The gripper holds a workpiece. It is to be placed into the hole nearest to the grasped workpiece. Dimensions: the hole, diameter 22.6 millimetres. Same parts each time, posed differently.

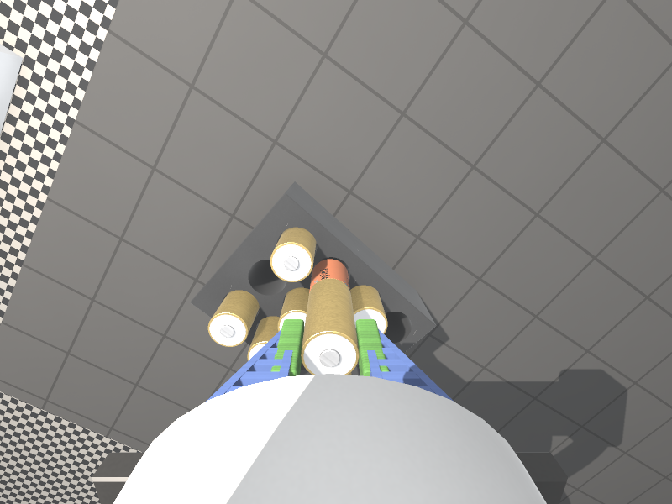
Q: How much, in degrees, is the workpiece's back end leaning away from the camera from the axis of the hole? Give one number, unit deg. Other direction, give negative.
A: 0
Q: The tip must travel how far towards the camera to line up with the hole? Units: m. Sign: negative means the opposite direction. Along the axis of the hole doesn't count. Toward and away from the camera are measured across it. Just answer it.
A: 0.0001
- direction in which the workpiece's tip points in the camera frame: [0.00, -0.31, 0.95]

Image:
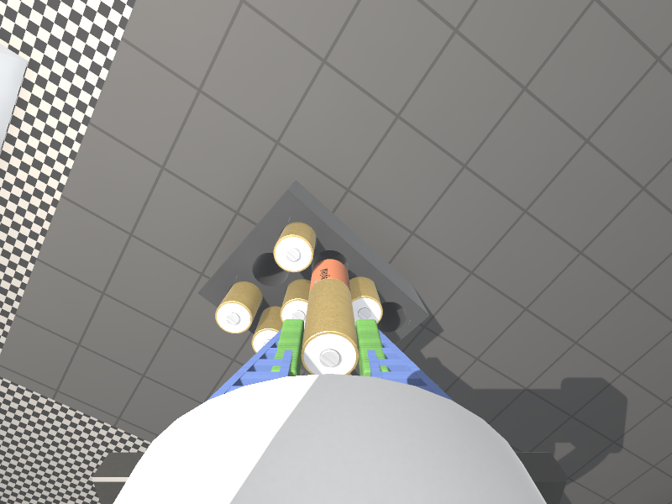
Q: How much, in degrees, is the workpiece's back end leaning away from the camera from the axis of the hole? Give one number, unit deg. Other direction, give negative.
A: 0
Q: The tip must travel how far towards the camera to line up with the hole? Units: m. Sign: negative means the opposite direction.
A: 0.0000
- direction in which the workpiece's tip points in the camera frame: [0.00, -0.31, 0.95]

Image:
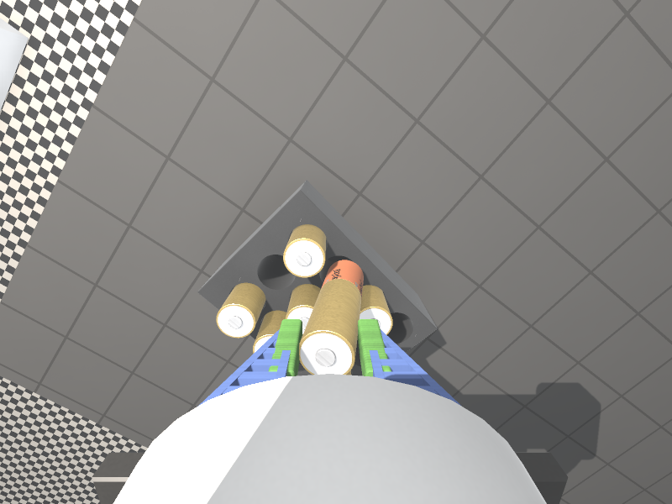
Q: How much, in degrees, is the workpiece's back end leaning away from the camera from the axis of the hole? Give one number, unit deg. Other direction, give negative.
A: -1
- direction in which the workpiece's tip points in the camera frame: [0.15, -0.30, 0.94]

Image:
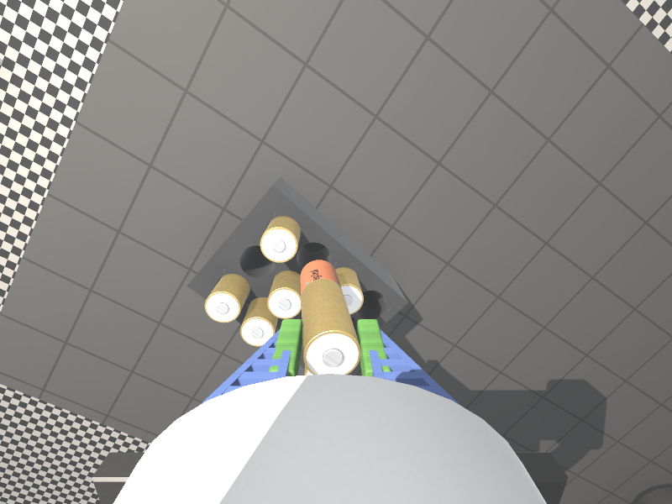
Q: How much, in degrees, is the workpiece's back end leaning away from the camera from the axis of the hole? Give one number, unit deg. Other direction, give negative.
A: 0
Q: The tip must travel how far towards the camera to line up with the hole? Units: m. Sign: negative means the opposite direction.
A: 0.0014
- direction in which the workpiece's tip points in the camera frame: [-0.11, -0.30, 0.95]

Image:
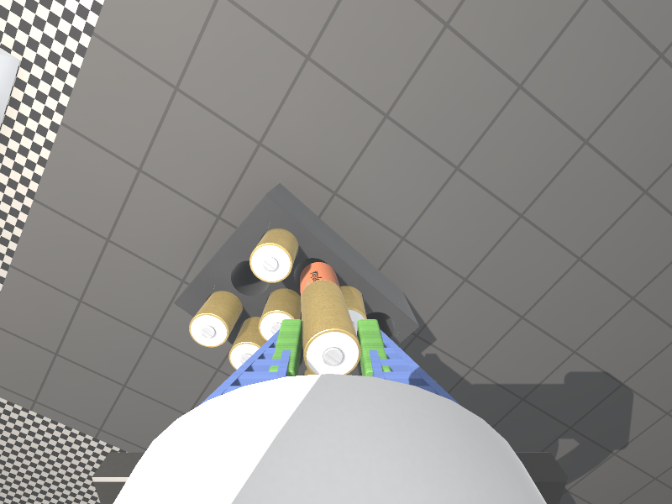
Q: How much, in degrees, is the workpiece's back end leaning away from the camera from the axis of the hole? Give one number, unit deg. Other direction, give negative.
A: -3
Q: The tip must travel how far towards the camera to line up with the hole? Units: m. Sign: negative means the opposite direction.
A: 0.0009
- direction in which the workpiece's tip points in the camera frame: [-0.11, -0.28, 0.95]

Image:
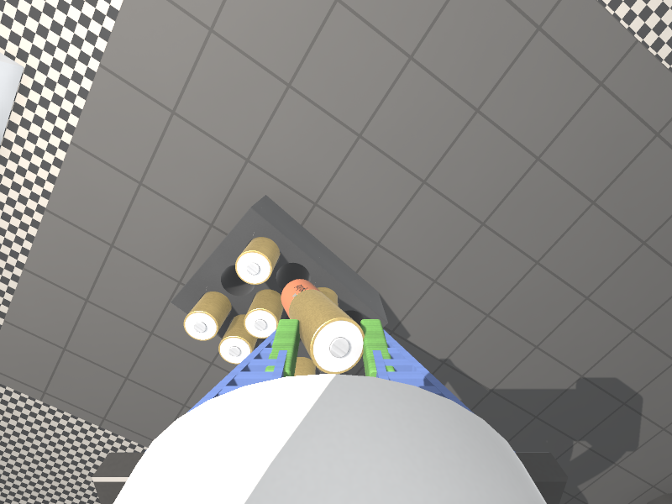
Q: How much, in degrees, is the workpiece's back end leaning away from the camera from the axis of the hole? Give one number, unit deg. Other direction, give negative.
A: -17
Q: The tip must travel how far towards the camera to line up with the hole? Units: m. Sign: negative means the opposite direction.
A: -0.0023
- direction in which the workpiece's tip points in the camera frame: [-0.30, -0.09, 0.95]
